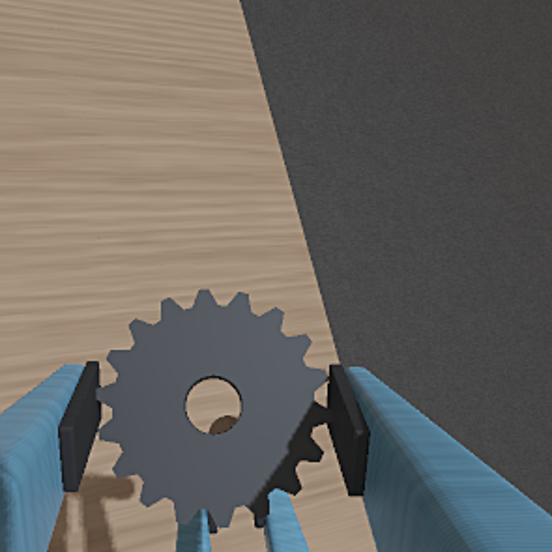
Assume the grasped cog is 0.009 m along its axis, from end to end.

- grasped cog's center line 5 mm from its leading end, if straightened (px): (213, 401)
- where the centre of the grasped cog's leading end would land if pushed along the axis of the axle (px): (213, 435)
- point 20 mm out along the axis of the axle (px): (230, 422)
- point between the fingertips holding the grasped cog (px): (213, 390)
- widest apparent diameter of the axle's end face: 35 px
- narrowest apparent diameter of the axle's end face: 34 px
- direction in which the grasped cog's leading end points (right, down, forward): [0.02, 0.17, 0.98]
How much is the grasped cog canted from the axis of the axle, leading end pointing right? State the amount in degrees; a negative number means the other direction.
0
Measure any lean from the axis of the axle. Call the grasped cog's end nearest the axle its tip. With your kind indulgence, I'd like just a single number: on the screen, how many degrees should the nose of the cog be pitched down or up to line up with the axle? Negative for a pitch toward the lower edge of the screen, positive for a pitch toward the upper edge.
-9°
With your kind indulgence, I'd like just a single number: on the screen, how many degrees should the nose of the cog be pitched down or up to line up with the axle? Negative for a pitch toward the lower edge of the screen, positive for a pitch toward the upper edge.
-9°
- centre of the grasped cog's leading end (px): (213, 406)
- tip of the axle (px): (228, 435)
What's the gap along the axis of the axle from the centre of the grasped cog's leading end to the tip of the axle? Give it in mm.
Hard to tell from nearly end-on: probably 33 to 50 mm. A look from the side would help.
